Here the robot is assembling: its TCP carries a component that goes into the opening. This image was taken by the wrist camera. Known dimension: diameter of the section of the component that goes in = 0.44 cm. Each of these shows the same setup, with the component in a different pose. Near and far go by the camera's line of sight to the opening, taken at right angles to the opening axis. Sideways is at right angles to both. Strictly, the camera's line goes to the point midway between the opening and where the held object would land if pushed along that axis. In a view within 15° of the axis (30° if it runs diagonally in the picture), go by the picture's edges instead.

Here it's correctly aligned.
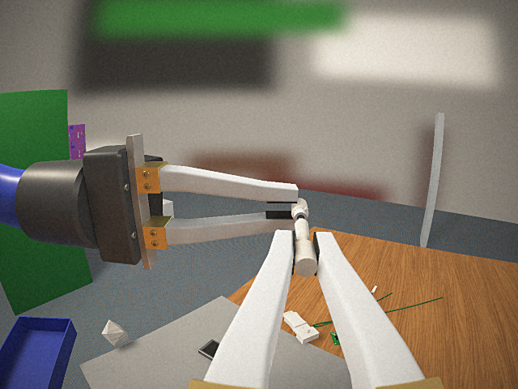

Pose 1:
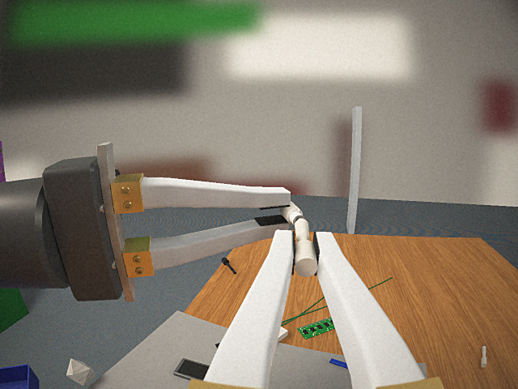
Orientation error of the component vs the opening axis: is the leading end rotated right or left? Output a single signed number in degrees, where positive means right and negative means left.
14
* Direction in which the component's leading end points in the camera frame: [0.10, -0.30, 0.95]

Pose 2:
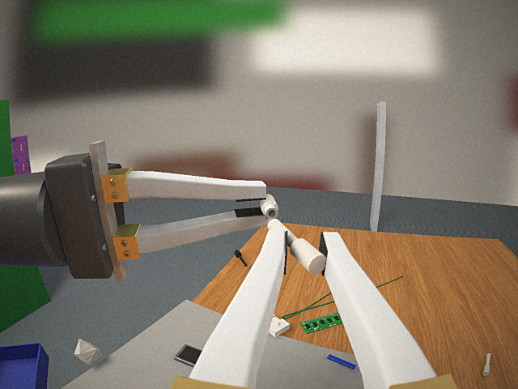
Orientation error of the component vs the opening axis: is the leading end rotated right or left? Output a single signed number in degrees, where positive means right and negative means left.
-15
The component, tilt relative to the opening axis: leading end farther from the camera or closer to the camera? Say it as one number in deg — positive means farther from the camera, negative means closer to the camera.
-7
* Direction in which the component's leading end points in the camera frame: [-0.39, -0.30, 0.87]

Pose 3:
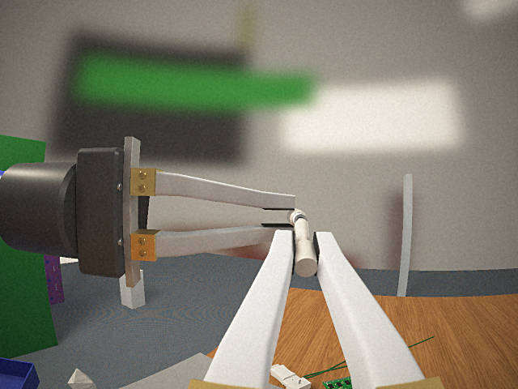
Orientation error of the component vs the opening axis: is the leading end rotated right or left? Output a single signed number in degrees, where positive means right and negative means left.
6
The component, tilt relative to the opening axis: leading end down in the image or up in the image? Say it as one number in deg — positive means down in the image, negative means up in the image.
-16
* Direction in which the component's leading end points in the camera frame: [0.10, -0.30, 0.95]

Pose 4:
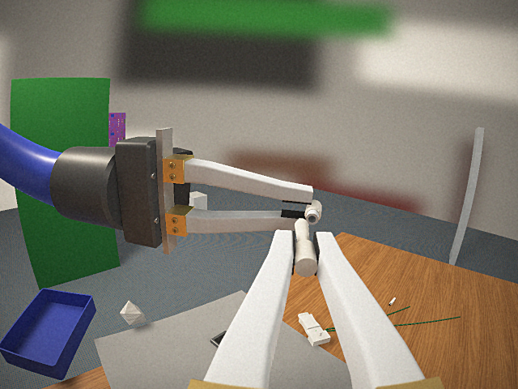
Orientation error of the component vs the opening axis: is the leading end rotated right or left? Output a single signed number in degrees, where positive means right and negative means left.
-9
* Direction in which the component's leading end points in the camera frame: [0.10, -0.30, 0.95]
